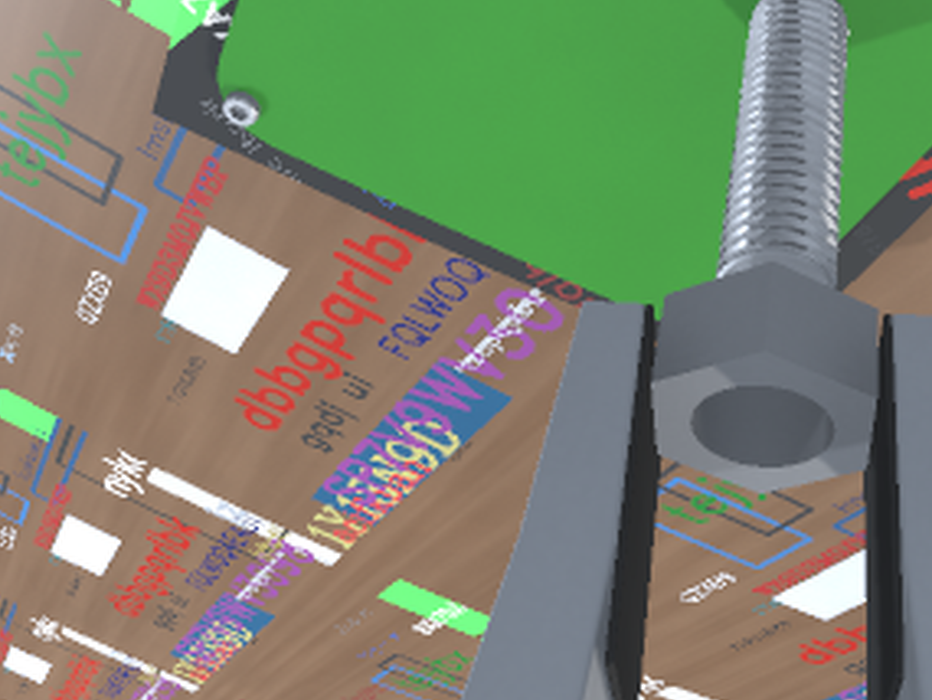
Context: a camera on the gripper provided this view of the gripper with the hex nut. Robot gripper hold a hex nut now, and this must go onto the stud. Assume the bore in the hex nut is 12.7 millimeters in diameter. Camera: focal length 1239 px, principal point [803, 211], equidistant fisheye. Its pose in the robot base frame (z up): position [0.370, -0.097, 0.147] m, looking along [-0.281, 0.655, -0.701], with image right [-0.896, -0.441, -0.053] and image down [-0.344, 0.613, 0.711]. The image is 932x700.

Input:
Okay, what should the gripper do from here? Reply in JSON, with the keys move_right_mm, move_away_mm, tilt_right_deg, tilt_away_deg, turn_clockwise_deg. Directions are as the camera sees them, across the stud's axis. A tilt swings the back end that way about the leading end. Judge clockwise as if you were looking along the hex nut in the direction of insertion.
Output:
{"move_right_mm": 0.0, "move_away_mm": -0.3, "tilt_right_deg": 0, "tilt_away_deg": 0, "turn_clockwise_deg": 0}
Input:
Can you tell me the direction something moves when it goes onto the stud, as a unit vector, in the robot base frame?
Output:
[0.00, 0.00, -1.00]
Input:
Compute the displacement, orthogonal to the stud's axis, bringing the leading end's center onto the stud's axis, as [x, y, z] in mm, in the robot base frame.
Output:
[0.1, -0.3, 0.0]
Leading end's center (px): [770, 338]
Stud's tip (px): [774, 293]
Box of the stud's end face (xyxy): [715, 253, 834, 331]
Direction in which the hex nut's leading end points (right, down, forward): [0.05, -0.71, 0.70]
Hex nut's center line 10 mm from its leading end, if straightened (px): [762, 426]
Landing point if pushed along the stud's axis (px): [774, 295]
